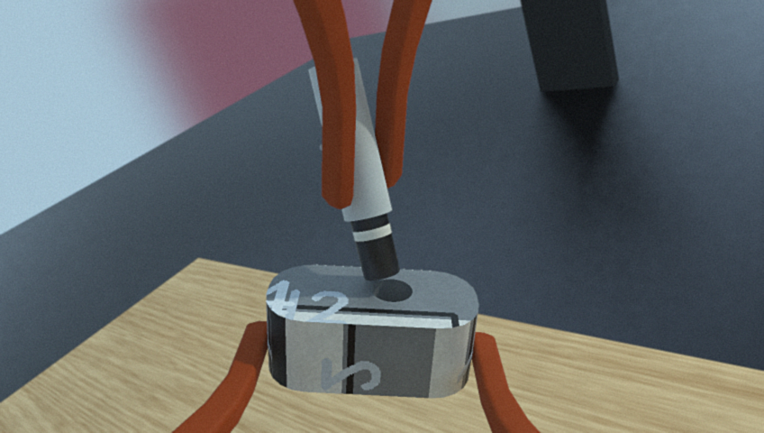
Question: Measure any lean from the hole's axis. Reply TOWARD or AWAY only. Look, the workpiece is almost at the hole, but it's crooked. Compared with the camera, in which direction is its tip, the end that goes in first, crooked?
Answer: TOWARD
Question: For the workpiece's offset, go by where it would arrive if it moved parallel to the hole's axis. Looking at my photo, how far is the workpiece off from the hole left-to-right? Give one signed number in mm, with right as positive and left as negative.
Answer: -2.1 mm
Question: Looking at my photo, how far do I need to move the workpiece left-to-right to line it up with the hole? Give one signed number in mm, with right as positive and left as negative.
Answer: +2.1 mm
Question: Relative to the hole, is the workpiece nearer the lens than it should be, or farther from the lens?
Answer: Farther
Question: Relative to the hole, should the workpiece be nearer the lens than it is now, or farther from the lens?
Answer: Nearer
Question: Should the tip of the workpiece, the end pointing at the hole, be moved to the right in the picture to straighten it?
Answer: No
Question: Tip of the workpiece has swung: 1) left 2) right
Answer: 2
